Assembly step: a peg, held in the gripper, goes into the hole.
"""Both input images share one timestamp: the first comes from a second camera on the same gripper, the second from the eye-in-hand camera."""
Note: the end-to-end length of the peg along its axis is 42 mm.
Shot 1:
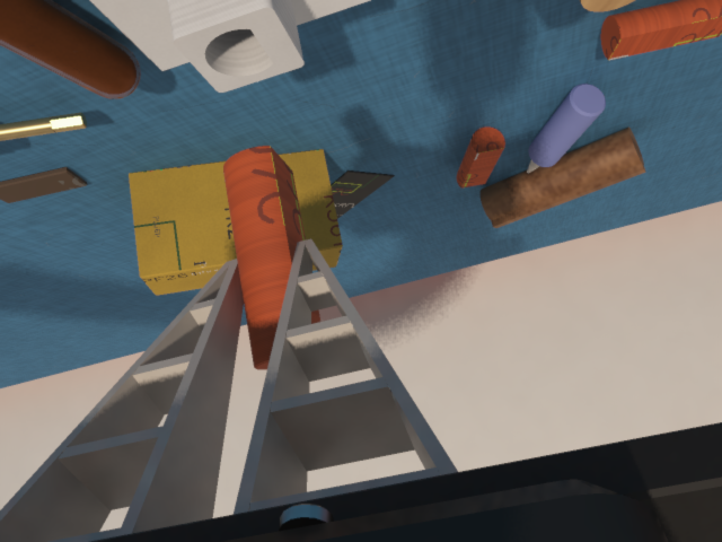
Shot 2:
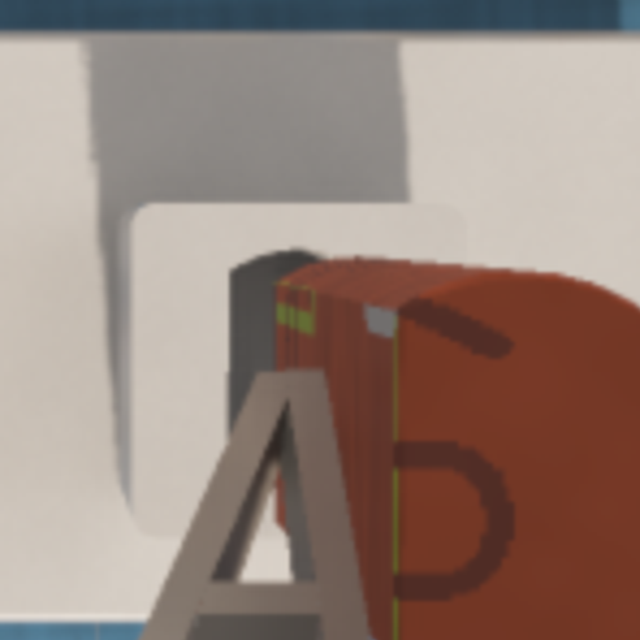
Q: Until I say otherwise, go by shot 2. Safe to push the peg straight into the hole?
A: Yes. It's lined up and straight, so push it straight in.
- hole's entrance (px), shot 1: [242, 53]
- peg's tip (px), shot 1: [261, 163]
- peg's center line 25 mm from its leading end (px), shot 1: [281, 278]
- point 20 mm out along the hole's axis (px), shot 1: [256, 135]
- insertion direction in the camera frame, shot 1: [-0.20, -0.95, 0.25]
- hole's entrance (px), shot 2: [298, 370]
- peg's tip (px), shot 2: [356, 401]
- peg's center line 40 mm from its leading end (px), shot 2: [511, 484]
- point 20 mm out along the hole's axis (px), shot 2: [340, 392]
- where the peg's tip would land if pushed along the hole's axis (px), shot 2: [298, 370]
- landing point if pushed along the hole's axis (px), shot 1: [242, 54]

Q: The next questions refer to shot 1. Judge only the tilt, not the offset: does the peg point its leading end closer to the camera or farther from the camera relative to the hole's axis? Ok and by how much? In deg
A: 0°

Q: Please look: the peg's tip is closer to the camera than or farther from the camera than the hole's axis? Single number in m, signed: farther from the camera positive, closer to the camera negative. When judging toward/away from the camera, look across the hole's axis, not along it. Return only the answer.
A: 0.000
